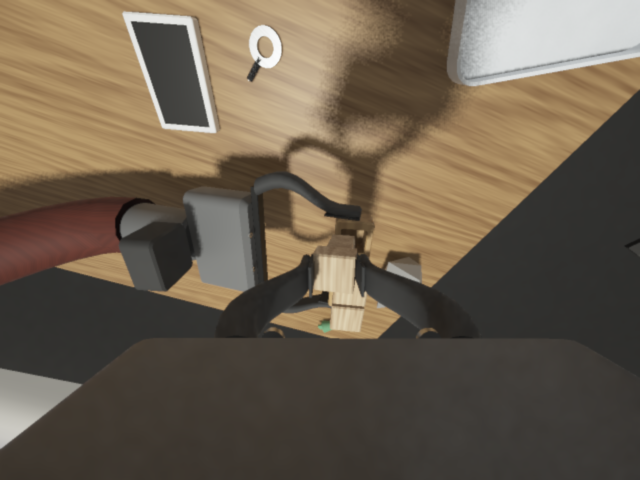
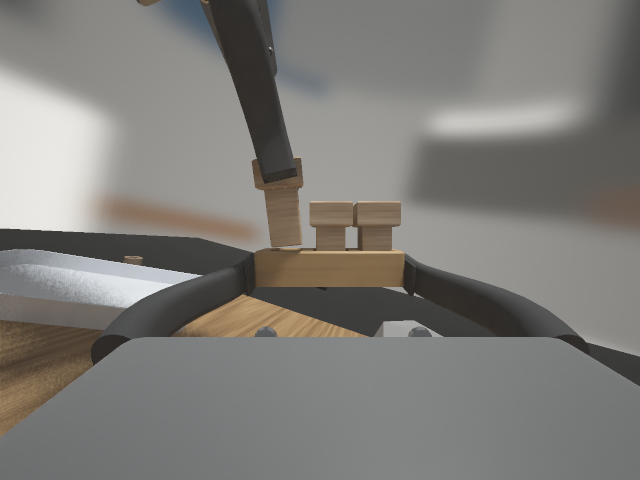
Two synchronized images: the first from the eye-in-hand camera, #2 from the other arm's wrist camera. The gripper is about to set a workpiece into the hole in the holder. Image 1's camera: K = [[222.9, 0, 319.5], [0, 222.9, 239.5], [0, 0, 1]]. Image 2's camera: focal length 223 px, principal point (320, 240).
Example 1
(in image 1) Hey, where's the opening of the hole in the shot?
(352, 241)
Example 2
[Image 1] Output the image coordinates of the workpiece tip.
(343, 245)
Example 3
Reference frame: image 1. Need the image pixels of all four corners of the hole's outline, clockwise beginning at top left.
(341, 229), (367, 231), (363, 253), (339, 251)
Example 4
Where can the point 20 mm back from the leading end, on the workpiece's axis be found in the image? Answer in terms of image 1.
(339, 256)
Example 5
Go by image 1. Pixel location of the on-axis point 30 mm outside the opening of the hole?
(355, 263)
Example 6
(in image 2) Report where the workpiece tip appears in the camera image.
(287, 243)
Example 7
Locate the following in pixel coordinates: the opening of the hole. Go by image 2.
(286, 249)
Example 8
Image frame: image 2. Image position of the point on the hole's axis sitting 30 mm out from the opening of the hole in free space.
(286, 198)
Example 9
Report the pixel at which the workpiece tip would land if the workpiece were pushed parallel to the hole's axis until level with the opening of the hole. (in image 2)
(287, 250)
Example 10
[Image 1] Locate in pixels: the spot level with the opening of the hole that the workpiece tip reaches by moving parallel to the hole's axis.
(343, 243)
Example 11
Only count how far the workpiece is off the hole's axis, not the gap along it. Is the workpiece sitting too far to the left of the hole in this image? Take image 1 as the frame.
Yes
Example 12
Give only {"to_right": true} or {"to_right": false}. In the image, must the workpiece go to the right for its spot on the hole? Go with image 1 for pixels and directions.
{"to_right": true}
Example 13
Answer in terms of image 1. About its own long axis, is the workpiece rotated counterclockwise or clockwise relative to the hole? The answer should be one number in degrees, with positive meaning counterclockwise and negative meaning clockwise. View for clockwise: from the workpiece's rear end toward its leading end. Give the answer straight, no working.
4
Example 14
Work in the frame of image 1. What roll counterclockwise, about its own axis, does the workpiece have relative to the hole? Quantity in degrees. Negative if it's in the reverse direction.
4
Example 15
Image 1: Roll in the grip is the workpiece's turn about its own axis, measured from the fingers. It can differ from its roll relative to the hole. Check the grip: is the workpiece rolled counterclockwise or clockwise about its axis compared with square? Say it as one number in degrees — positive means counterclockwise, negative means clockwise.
-1
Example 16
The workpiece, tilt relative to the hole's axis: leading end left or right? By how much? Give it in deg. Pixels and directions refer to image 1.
8° right
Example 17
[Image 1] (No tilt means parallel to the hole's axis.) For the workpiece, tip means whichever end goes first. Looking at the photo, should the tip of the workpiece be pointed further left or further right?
It should be pointed further left.
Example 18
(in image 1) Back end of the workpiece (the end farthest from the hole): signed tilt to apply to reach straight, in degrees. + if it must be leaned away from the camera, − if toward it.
6°
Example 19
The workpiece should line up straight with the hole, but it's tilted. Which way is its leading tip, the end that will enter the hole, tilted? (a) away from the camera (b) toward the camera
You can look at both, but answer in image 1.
a
